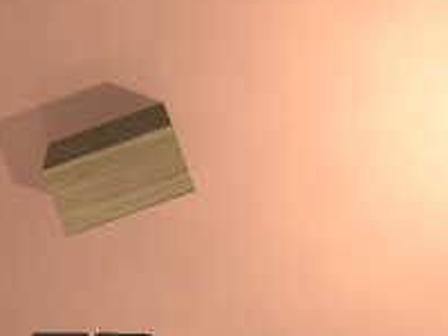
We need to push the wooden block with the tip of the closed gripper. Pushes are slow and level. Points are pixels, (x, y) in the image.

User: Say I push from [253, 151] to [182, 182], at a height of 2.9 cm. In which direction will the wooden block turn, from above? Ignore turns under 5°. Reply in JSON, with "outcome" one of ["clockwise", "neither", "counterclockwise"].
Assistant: {"outcome": "clockwise"}
